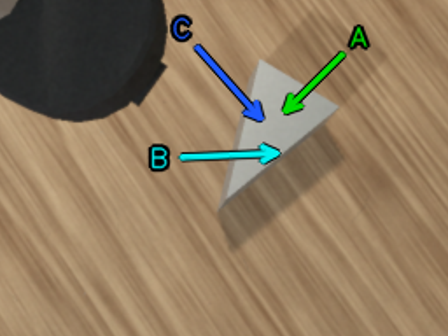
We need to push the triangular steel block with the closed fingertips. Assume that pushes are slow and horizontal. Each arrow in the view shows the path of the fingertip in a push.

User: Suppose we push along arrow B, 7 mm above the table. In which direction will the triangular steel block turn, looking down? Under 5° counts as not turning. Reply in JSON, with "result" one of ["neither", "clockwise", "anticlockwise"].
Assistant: {"result": "anticlockwise"}

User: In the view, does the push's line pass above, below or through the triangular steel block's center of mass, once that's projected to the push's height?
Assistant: Below it

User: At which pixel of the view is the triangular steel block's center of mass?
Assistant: [269, 129]

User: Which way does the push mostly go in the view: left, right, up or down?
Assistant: right

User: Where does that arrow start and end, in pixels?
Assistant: From [182, 157] to [276, 153]
